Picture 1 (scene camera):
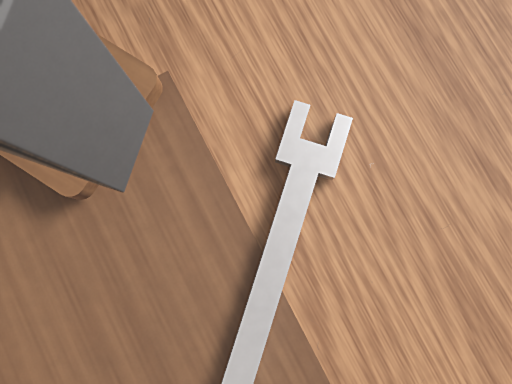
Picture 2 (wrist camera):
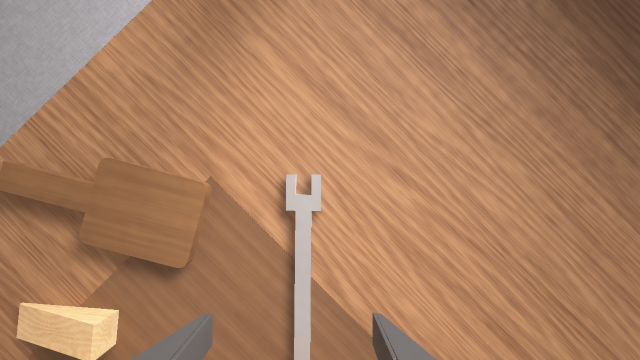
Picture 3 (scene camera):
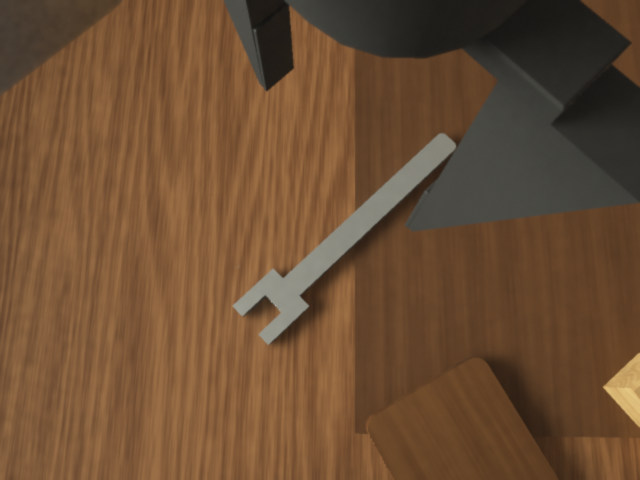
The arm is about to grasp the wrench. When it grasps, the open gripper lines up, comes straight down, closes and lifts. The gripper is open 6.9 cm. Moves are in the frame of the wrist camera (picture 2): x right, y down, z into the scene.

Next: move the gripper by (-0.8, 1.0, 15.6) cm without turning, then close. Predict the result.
It's held firmly, and lifts cleanly.

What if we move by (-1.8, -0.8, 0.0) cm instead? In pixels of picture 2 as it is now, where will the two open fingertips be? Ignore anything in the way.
(171, 309) and (330, 309)
